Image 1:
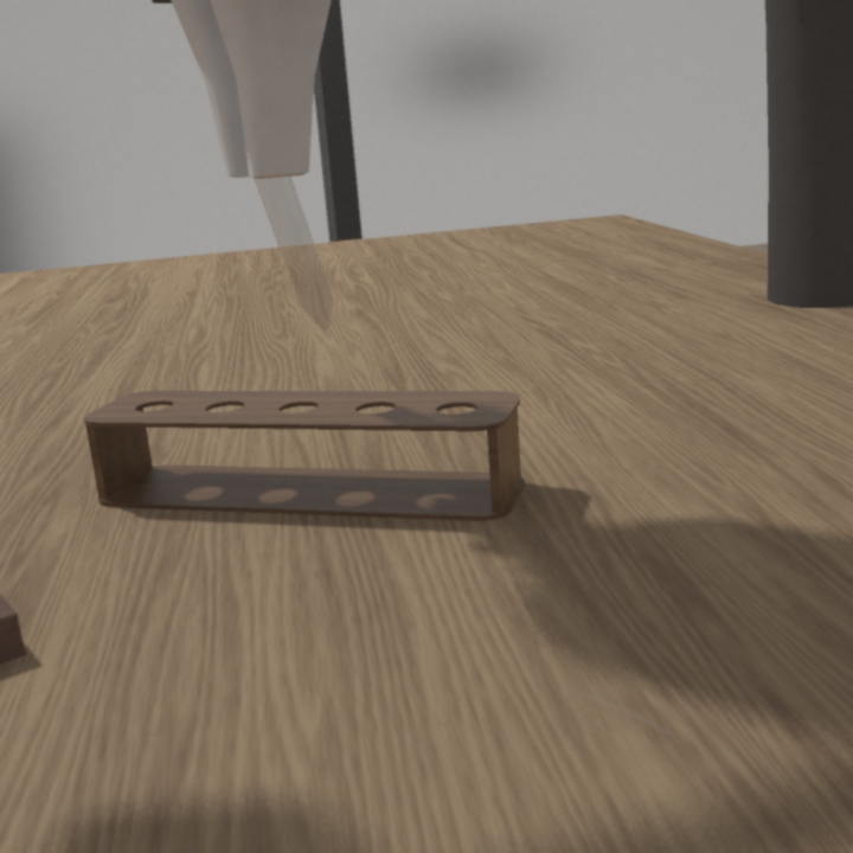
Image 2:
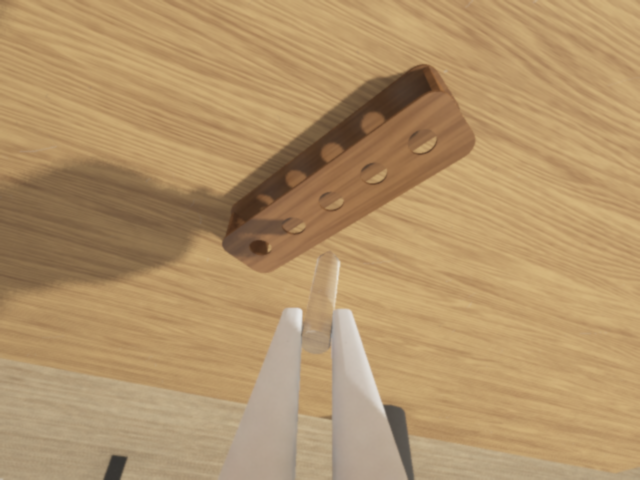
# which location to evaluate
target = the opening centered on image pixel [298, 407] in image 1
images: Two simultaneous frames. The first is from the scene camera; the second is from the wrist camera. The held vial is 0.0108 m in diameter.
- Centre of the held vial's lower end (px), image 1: (326, 327)
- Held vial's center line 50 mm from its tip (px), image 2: (319, 318)
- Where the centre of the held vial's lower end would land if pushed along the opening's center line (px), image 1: (333, 399)
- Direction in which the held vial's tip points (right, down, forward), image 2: [0.10, -0.47, 0.88]
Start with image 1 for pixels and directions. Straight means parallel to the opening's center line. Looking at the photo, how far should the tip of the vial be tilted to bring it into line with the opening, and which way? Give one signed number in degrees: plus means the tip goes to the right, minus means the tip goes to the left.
-13°
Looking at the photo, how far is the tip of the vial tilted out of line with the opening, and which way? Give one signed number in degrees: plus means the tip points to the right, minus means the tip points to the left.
13°
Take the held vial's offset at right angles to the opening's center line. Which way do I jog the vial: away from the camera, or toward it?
toward
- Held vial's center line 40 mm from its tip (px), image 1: (285, 213)
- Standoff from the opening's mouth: 24 mm
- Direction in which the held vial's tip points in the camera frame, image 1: [0.26, 0.83, 0.50]
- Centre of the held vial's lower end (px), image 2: (329, 252)
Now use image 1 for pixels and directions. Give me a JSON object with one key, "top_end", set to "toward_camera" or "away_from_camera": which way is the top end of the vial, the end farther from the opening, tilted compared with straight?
{"top_end": "toward_camera"}
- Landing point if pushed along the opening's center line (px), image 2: (329, 220)
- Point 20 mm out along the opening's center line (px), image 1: (291, 346)
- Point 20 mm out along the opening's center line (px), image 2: (331, 228)
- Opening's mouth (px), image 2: (331, 201)
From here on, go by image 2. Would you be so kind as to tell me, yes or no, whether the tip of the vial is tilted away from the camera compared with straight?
Yes
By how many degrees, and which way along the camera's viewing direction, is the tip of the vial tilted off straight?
17° away from the camera
